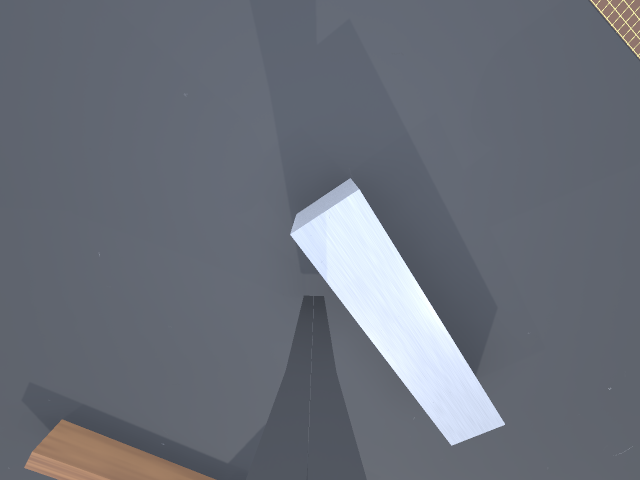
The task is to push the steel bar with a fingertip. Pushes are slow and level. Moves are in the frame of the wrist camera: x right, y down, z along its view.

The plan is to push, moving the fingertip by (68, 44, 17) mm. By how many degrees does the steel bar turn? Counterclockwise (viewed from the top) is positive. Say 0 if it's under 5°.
8

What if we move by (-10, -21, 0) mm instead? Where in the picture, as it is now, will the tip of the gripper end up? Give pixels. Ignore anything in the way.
(295, 269)

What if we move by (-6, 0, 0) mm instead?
(302, 307)

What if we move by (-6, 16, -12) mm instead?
(301, 343)

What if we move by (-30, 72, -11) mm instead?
(255, 451)

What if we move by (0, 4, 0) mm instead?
(313, 313)
